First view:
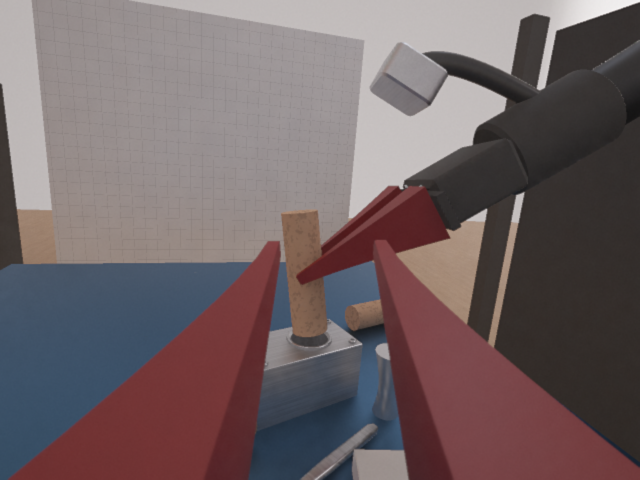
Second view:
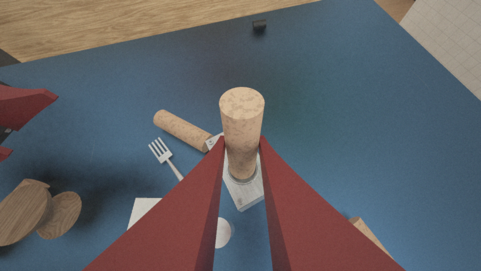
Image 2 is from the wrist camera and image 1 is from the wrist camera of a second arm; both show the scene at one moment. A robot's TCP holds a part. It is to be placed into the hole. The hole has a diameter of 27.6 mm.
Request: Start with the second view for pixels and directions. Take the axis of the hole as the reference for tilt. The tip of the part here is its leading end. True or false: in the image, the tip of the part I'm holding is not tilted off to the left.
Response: False
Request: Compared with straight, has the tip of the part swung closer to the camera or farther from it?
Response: closer
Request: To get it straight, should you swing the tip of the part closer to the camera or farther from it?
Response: farther
